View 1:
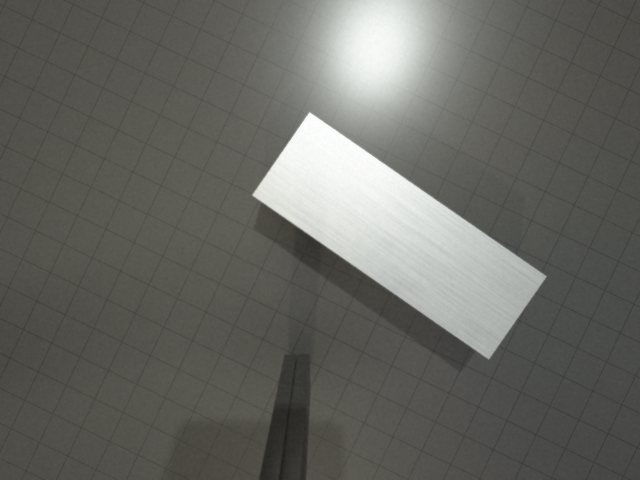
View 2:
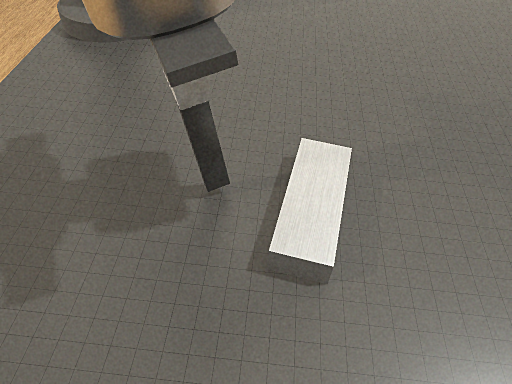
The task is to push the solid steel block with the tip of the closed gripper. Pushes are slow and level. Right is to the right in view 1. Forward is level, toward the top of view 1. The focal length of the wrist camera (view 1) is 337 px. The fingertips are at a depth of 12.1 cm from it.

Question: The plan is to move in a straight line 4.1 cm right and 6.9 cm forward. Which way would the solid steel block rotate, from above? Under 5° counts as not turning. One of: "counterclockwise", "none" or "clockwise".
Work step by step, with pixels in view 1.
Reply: The push goes from (297, 371) to (413, 180).
In view 1, it goes mostly up.
The center of mass is at (393, 236).
The push's line passes left of the center of mass.
Pushing up, left of the center of mass, turns it clockwise.
Answer: clockwise
